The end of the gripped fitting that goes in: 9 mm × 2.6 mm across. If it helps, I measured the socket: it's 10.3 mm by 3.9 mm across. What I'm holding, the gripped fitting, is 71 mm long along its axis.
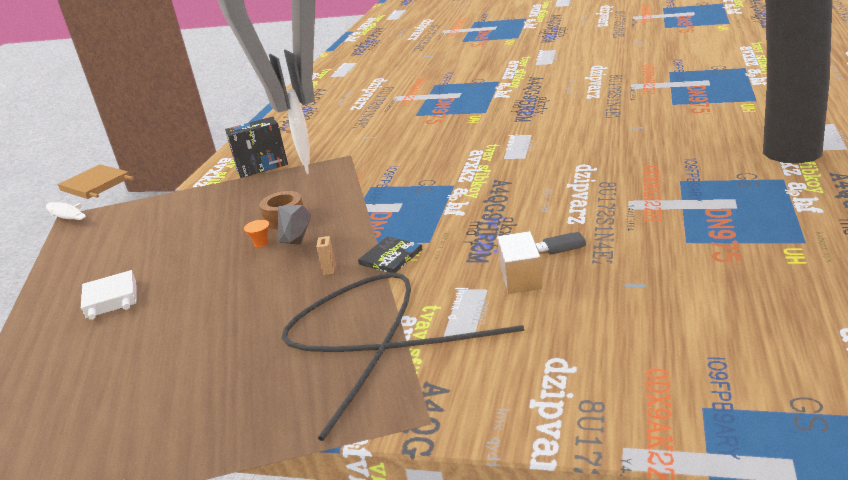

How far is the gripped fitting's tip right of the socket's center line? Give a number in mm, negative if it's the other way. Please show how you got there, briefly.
Leading end at (307, 172), socket at (323, 241)
Gap along the axis ≈ 63.1 mm
Pushed straight in, it lands at (323, 238)
Its miss has a component of 1.0 px right
Scale that way ≈ 1.17 px/mm
Offset = 1.0 / 1.17 = 0.9 mm
So: +0.9

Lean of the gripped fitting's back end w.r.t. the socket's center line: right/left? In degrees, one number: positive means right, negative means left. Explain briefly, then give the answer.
Leading end at (307, 172)
50 mm back along its center line: (296, 116)
If it were straight, that would be at (294, 115)
The difference has a component of 1.3 px right
At about 1.27 px/mm, that's 1.3 / 1.27 = 1.0 mm
Its back end leans asin(1.0 / 50) = 1° that way, so its leading end points left
So: +1
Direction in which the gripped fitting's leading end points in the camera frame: [0.11, 0.85, 0.52]
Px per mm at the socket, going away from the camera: 0.6
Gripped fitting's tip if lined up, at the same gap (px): (307, 175)
